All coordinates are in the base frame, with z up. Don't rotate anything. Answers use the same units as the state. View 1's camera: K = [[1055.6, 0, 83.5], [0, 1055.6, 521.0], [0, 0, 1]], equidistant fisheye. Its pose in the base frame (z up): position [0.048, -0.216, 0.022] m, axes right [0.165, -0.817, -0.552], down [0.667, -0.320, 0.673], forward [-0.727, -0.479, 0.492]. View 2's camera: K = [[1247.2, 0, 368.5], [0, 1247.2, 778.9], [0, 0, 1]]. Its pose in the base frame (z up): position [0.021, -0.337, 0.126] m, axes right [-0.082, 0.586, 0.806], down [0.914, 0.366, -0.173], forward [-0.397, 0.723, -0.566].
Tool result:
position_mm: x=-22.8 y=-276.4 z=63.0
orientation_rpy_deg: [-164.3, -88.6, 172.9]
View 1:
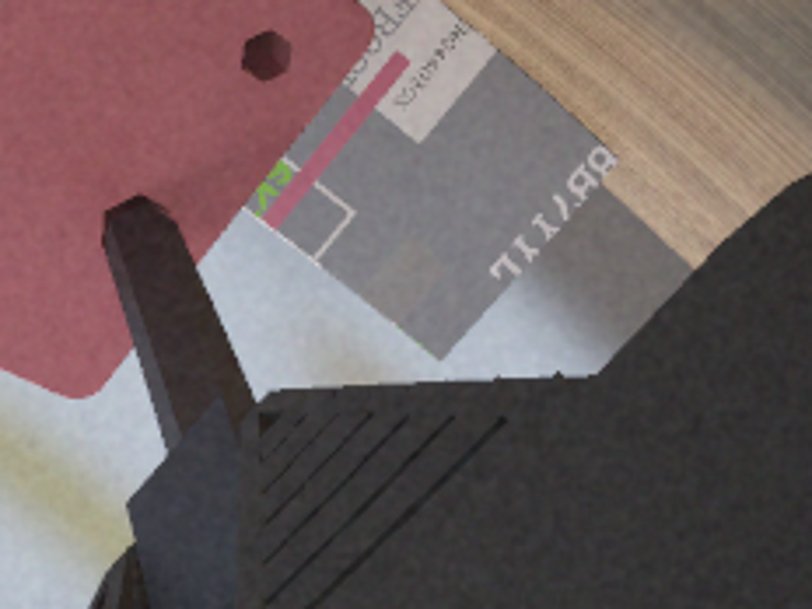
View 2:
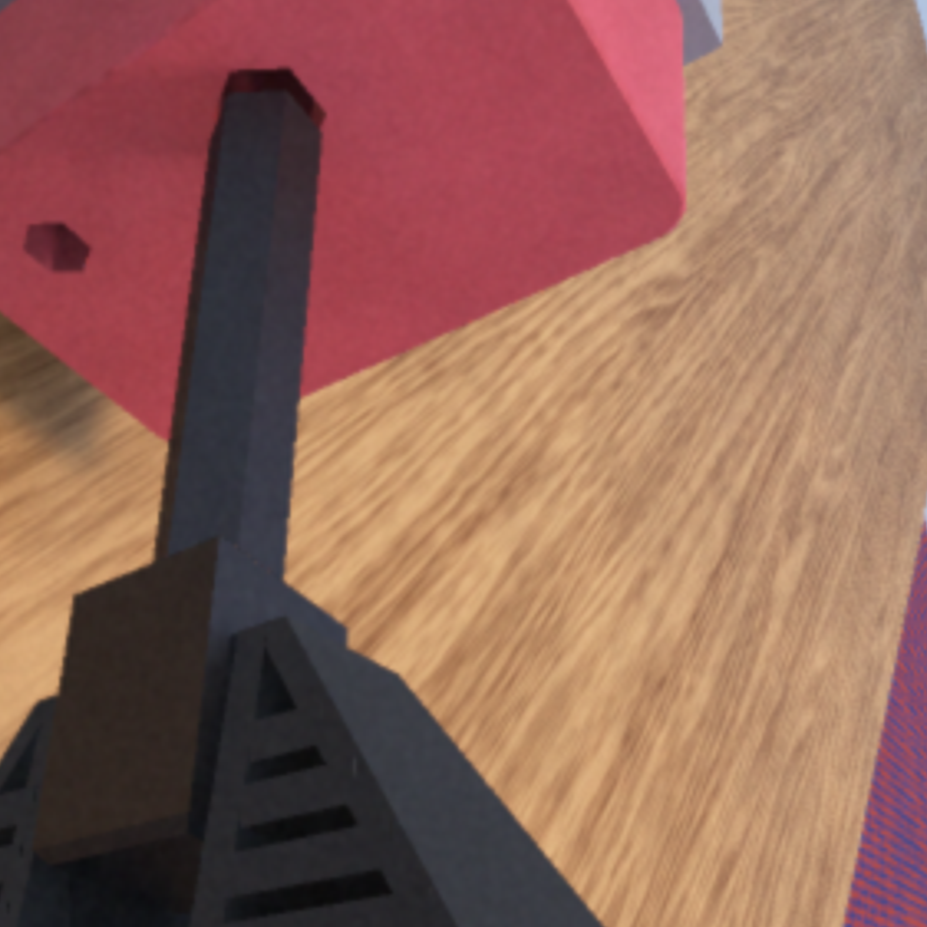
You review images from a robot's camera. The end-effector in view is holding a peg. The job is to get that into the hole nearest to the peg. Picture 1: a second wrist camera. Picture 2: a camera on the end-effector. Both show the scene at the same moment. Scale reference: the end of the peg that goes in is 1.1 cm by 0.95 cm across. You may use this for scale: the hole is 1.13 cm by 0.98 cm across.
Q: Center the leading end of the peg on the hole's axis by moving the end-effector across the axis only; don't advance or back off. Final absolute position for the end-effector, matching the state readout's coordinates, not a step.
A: x=-22.8 y=-276.4 z=63.0
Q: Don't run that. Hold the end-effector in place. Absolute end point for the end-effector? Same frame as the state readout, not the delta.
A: x=-22.8 y=-276.4 z=63.0
